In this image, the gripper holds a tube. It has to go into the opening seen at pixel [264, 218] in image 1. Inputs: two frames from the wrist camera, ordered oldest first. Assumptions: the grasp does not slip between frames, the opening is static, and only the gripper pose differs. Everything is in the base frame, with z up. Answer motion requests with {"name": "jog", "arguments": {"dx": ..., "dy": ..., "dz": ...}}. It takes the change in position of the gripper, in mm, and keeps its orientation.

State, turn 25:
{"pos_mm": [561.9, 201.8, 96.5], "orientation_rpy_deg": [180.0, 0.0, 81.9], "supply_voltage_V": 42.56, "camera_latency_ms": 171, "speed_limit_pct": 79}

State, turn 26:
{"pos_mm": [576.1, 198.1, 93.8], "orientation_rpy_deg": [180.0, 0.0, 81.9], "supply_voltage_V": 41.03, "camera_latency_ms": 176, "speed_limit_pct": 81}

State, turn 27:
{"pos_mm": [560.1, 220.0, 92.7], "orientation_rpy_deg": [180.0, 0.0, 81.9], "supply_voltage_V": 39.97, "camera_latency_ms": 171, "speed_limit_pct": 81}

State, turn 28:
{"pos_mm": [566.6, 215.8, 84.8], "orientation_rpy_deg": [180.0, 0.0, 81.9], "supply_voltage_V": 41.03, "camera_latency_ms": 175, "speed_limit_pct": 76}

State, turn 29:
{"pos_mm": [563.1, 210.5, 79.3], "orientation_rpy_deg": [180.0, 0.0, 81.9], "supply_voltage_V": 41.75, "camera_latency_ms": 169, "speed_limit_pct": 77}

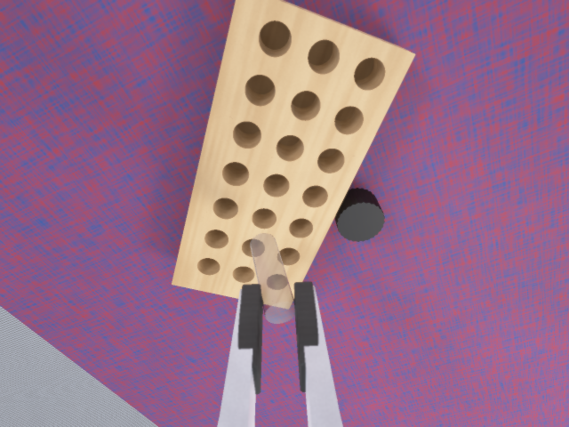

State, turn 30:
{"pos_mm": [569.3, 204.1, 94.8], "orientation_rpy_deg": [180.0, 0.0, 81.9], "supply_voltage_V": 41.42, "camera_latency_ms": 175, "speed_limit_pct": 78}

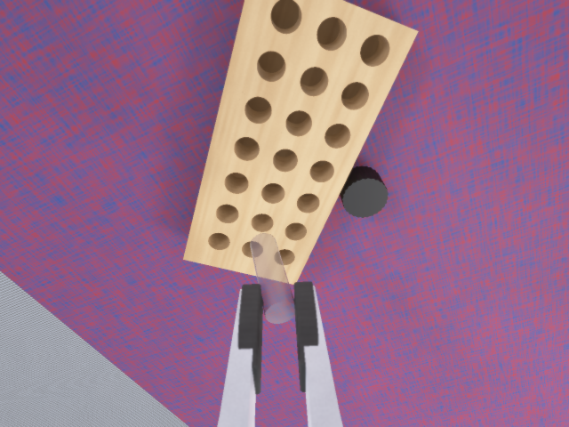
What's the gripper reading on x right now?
569.3
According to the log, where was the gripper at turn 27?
[560.1, 220.0, 92.7]
